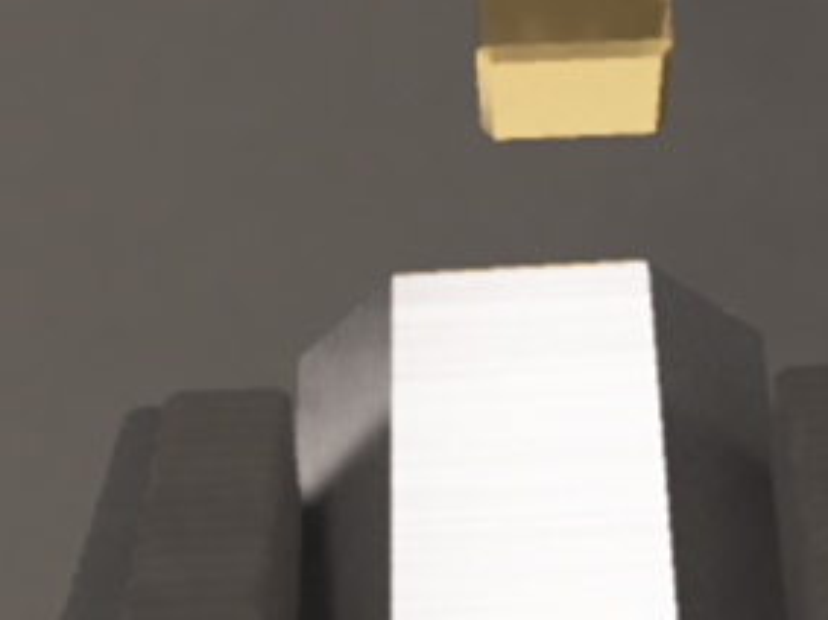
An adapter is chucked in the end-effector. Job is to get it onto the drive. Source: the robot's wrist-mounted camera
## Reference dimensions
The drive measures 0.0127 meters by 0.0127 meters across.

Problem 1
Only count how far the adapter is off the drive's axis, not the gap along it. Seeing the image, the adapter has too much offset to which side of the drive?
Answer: The left
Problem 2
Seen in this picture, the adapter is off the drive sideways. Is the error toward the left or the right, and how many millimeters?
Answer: Toward the left, 3.6 mm
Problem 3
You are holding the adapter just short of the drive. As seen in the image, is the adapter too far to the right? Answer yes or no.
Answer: No
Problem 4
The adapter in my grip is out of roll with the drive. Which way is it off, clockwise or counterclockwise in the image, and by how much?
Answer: Counterclockwise, by 2°.
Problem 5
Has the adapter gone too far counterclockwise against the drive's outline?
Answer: Yes
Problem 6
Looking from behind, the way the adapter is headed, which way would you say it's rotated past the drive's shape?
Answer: Counterclockwise.
